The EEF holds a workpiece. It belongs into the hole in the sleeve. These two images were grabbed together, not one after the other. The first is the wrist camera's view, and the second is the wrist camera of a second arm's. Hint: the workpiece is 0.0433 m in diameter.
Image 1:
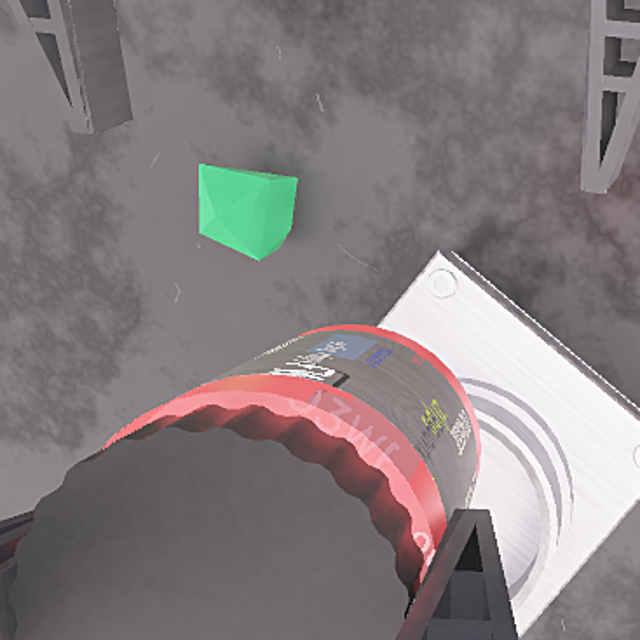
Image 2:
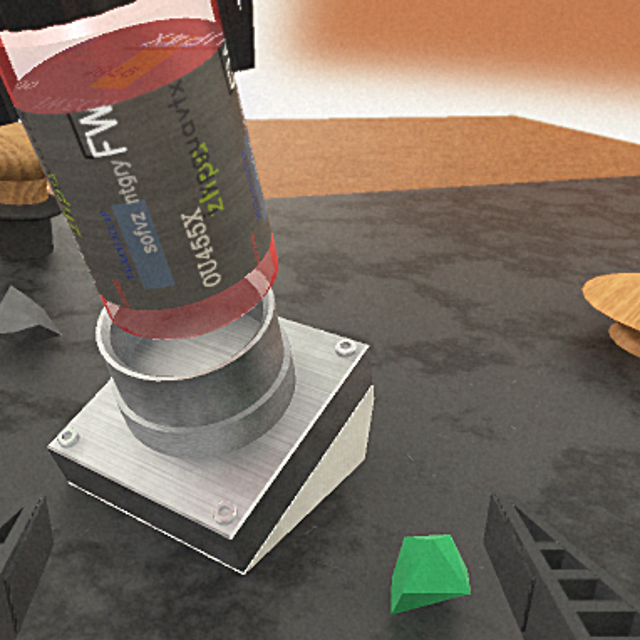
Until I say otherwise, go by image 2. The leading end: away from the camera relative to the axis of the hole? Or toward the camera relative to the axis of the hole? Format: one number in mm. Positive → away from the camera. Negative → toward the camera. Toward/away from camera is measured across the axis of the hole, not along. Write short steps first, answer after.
Image 2: leading end at (193, 287), hole at (184, 313)
Image 1: leading end at (360, 444), hole at (428, 527)
Let g be the gap along the axis, d the offset away from image 2's camera, and s the offset to the right in image 2
s ≈ 4.4 mm
In image 2 it looks 5.3 mm out along the axis: 0.77 g + 0.64 d - 0.01 s = 5.3
In image 1 it looks -18.7 mm across the axis (right is positive): 0.73 d - 0.69 s = -18.7
Solving: g = 24.8 mm, d = -21.5 mm
Answer: -21.5

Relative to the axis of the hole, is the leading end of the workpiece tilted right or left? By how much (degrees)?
2° right

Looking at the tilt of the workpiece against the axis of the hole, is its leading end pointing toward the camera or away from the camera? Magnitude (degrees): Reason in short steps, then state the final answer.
If it were straight, the workpiece would be seen about 52° from end-on
It's seen about 57° from end-on
Its rear end leans 57 - 52 = 5° away from the camera, so its leading end points toward the camera
Answer: 5° toward
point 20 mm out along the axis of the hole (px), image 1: (409, 551)
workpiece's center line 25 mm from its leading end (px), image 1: (329, 481)
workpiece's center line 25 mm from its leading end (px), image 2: (162, 196)
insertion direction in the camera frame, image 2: [0.17, 0.65, 0.74]
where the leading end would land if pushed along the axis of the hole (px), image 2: (214, 357)
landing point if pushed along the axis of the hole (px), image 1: (389, 427)
